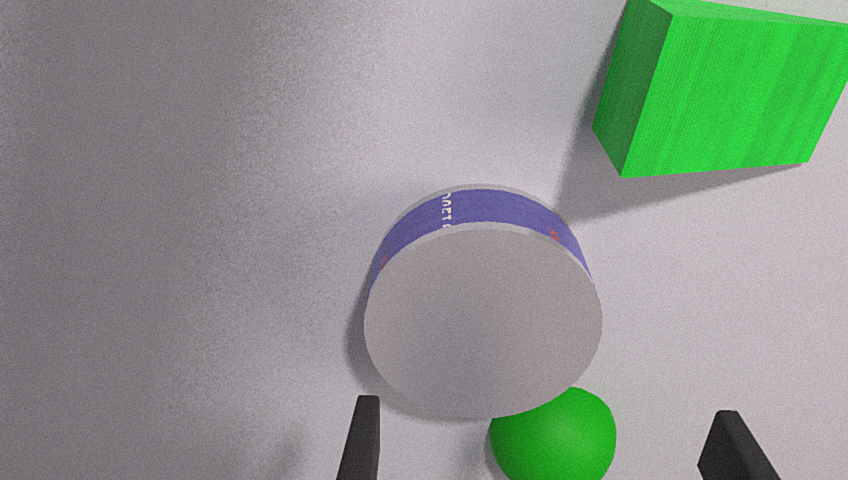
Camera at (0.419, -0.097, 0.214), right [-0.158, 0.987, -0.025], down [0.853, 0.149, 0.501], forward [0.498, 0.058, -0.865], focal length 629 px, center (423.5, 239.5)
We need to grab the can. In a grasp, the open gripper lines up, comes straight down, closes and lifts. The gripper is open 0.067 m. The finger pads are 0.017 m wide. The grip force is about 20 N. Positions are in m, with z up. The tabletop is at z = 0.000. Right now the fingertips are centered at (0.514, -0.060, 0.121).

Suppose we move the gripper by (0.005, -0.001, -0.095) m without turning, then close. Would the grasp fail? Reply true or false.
true

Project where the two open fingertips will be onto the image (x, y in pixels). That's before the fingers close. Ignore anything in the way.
(399, 224) and (596, 232)

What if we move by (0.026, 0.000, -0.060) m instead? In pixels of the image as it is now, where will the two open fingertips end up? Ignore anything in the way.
(386, 336) and (603, 345)

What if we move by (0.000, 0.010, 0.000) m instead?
(428, 432) and (753, 446)

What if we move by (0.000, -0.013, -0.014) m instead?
(328, 371) and (628, 383)

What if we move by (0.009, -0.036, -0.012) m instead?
(221, 390) and (517, 402)

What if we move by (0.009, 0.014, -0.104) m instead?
(441, 228) and (629, 235)
